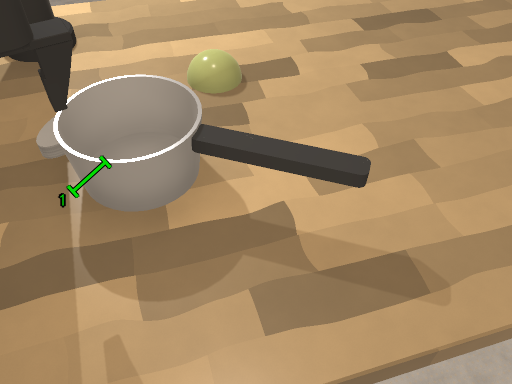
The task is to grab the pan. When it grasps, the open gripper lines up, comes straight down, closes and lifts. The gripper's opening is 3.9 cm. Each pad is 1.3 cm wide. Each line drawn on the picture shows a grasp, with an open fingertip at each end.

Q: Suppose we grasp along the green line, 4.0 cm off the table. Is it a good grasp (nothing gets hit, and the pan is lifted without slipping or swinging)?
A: Yes
